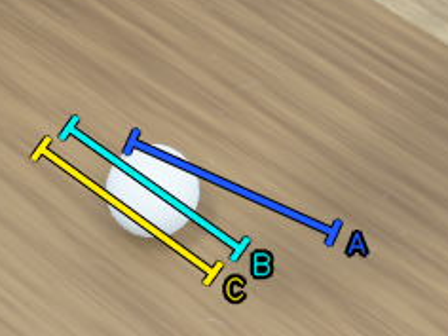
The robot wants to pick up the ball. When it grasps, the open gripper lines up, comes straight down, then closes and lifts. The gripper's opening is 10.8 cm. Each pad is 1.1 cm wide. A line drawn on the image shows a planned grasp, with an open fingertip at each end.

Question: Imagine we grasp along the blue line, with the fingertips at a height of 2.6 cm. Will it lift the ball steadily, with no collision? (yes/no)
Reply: no
